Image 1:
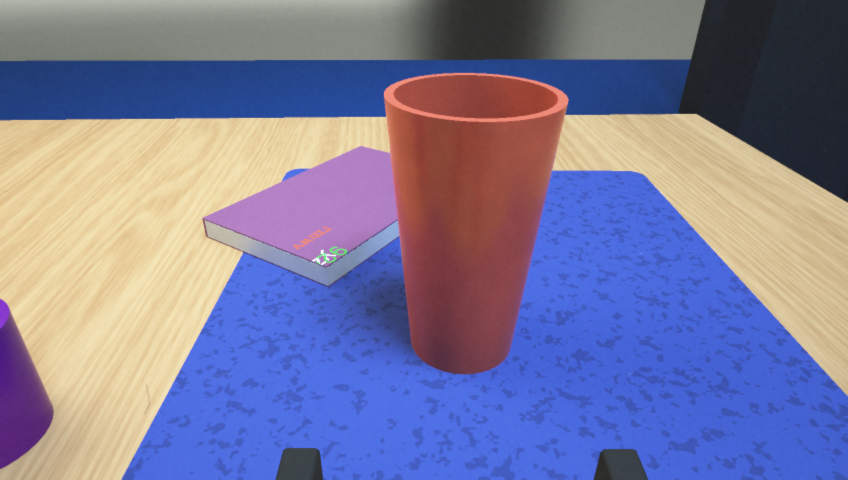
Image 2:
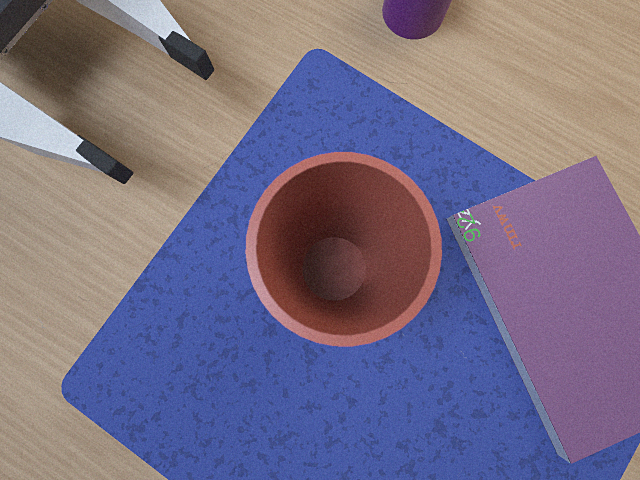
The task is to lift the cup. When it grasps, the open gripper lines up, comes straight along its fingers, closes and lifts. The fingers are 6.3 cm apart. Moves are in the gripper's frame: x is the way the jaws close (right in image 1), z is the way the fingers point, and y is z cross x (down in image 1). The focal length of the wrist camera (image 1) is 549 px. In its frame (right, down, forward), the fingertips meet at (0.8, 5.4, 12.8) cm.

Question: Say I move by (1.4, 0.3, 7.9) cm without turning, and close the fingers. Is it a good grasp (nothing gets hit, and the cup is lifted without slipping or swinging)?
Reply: No.
